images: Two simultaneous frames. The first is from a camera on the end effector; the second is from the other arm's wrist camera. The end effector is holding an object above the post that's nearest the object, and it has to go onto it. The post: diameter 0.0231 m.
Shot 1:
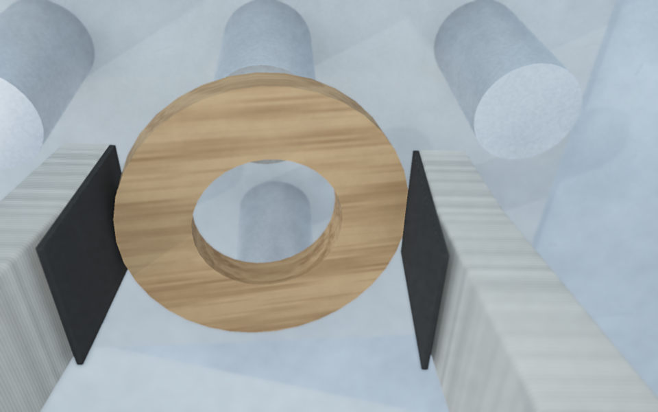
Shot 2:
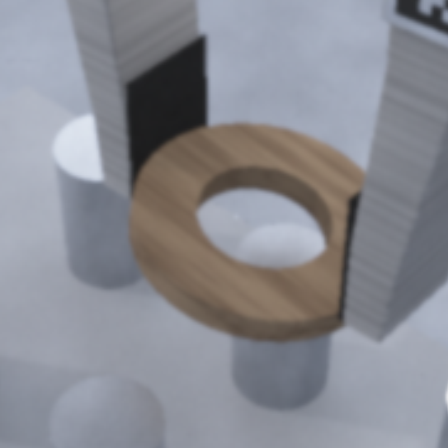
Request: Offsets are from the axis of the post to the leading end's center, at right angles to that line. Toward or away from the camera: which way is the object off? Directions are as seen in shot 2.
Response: Toward the camera
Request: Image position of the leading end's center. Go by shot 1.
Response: x=265, y=206
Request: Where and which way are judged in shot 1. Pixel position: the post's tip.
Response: x=264, y=117
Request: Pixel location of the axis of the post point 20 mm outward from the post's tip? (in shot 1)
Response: x=261, y=173
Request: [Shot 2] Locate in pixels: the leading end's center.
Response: x=258, y=238
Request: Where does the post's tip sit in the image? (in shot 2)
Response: x=286, y=262
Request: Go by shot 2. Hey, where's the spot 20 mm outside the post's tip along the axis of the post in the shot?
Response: x=290, y=198
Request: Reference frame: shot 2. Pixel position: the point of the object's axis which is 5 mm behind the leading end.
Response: x=262, y=222
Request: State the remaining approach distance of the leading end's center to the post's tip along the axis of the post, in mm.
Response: 16.4 mm
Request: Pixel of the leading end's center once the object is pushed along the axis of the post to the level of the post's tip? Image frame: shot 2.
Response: x=256, y=290
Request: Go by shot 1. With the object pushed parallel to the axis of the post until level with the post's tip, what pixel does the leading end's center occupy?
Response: x=266, y=159
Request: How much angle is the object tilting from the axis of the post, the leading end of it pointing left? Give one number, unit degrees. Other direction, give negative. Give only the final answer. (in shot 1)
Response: 7
